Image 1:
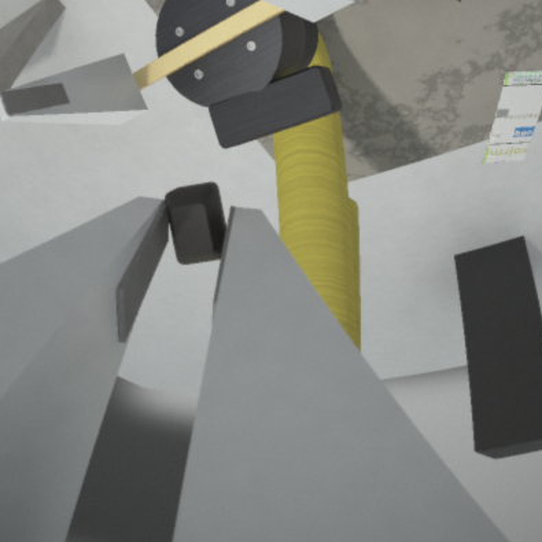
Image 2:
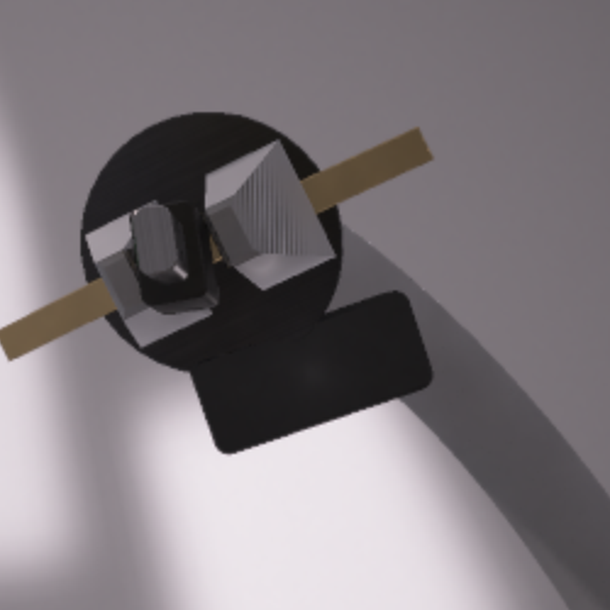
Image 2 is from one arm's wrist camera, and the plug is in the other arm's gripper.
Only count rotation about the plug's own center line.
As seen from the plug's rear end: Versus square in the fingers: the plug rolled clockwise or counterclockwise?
counterclockwise
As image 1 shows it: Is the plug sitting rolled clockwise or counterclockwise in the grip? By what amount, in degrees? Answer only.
counterclockwise, 16 degrees
